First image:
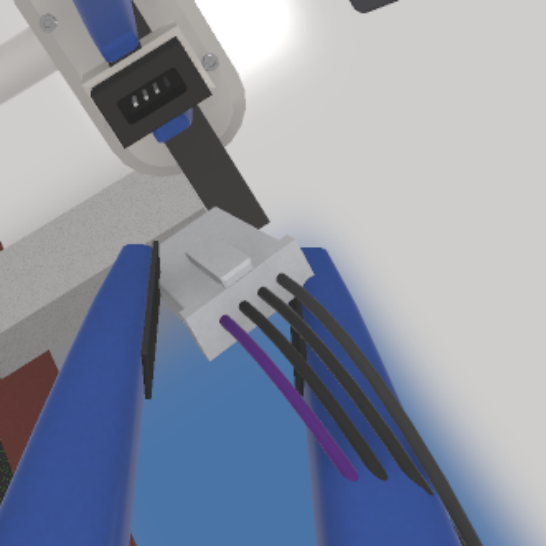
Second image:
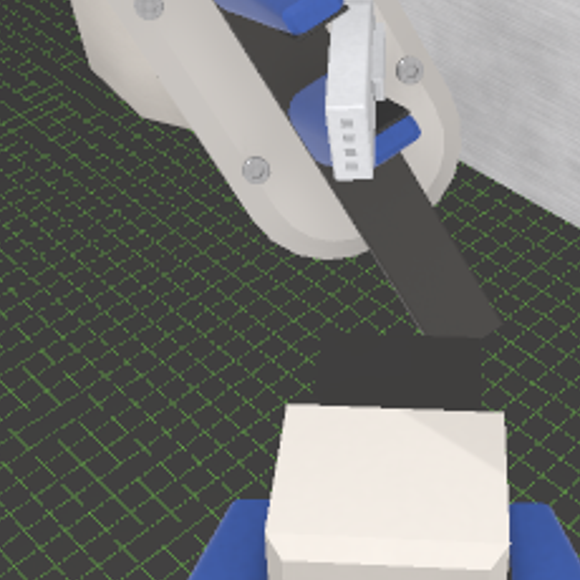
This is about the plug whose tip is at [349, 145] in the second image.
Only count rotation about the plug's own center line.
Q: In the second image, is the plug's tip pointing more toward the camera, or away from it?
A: toward
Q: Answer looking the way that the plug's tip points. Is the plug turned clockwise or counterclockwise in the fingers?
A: counterclockwise
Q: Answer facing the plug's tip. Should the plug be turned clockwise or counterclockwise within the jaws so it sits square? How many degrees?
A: counterclockwise, 30°
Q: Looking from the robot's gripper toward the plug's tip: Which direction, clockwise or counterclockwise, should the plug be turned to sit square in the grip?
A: clockwise
